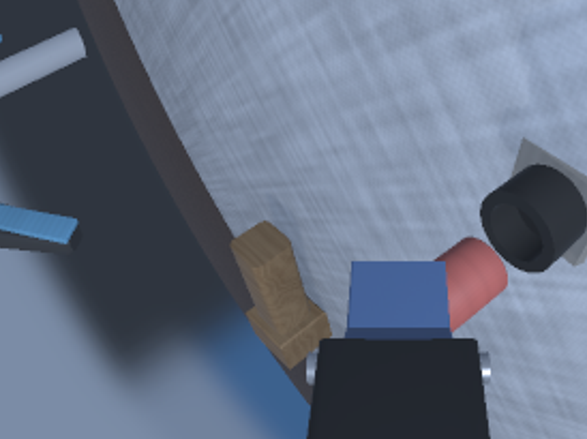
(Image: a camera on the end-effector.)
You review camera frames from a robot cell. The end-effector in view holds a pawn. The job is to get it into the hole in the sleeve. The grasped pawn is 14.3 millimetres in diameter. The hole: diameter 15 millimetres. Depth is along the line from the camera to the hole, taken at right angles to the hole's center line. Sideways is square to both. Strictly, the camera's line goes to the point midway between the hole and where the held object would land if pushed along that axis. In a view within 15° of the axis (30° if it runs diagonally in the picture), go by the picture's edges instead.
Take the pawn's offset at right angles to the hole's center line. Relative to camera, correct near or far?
Near

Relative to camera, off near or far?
Far

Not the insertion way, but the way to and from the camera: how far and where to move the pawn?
3.4 mm closer to the camera

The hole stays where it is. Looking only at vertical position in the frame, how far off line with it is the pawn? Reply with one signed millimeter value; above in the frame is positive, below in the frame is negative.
-0.9 mm

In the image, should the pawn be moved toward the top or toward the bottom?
Top
